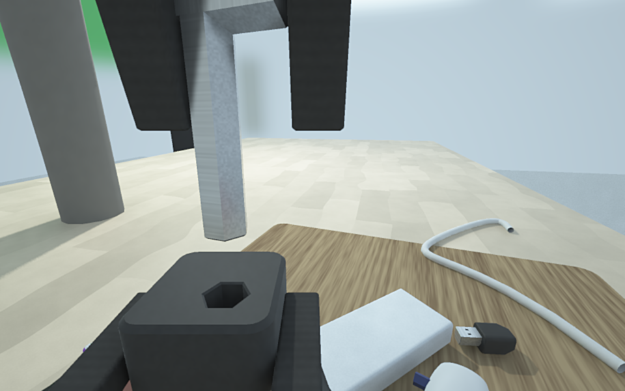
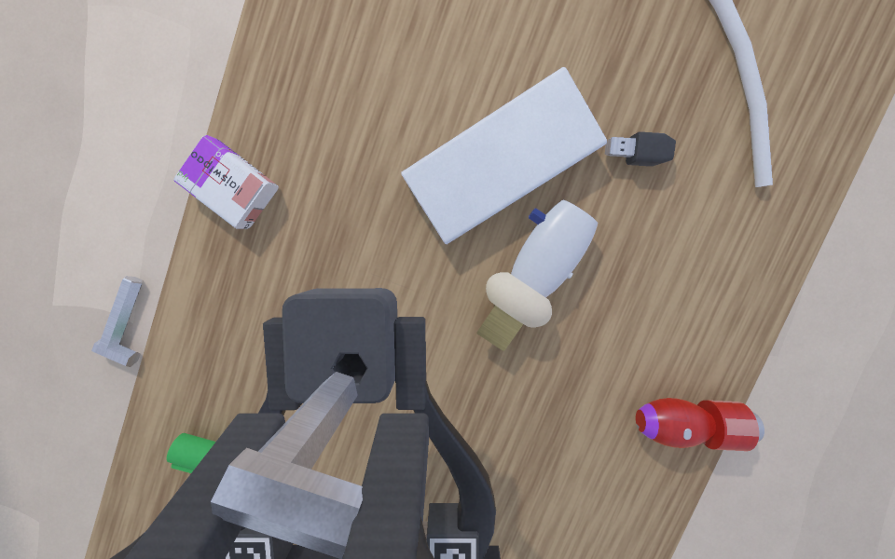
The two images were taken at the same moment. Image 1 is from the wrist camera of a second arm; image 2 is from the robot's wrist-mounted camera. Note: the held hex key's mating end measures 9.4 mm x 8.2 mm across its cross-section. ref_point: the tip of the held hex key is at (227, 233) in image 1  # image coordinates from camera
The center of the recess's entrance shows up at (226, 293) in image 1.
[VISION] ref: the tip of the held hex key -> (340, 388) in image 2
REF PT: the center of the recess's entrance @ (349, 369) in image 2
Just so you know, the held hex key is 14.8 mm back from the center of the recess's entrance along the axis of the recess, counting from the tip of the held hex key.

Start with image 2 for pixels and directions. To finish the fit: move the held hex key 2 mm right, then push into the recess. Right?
Not yet. That move goes the wrong way. Turn the held hex key 19° counterclockwise, as seen from its rear end. Shift the held hex key 2 mm left. Then guide it straight in.
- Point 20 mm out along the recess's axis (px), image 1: (218, 209)
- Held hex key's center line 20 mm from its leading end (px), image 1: (218, 136)
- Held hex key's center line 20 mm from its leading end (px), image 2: (312, 424)
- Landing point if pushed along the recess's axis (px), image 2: (354, 370)
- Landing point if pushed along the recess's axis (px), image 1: (232, 294)
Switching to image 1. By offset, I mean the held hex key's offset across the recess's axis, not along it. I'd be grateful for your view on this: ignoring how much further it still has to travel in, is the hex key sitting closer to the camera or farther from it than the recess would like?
closer
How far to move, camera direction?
1 mm away from the camera.
